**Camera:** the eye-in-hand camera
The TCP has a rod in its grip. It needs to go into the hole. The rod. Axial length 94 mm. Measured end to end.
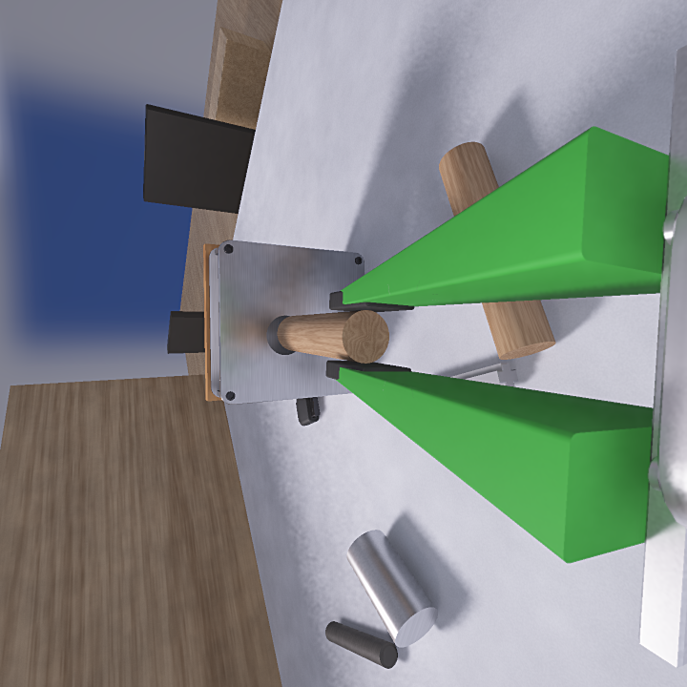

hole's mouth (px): (285, 335)
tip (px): (294, 333)
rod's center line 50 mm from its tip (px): (325, 334)
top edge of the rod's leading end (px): (295, 315)
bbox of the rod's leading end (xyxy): [277, 315, 310, 350]
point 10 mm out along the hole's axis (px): (291, 335)
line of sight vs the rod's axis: 18 degrees
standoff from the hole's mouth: 8.0 mm
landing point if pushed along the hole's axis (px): (289, 333)
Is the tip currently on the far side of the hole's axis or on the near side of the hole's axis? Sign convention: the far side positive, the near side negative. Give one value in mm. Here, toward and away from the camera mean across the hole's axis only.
2.4
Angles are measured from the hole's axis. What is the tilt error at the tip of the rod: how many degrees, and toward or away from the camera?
5° away from the camera
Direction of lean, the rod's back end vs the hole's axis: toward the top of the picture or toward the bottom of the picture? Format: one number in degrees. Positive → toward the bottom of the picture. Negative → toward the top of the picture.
0
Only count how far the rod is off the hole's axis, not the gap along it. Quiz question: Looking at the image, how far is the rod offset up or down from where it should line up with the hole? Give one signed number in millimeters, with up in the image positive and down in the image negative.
+1.5 mm
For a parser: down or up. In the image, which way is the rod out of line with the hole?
up
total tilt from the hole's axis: 5 degrees
